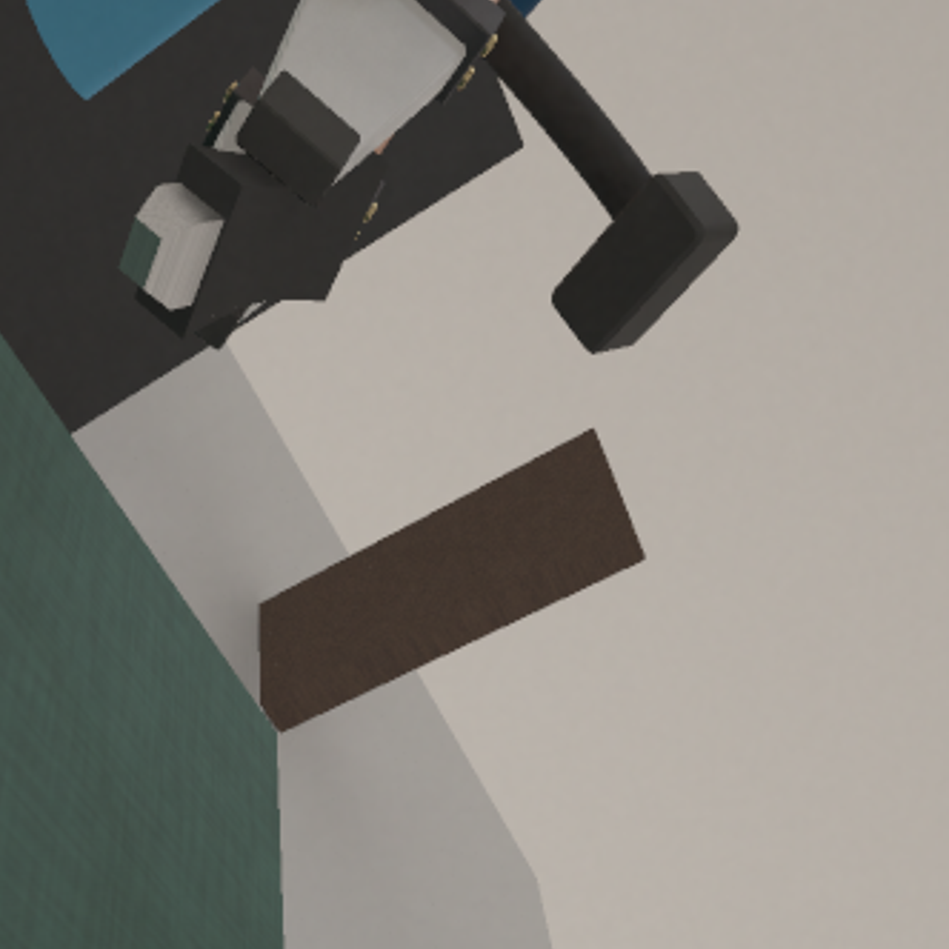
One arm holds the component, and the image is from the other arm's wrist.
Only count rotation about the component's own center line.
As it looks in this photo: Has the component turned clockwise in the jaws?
No

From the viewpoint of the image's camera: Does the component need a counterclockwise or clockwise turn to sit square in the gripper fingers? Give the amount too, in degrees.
Clockwise, 12 degrees

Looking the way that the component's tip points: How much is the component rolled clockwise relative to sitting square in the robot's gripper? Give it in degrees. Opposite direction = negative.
12
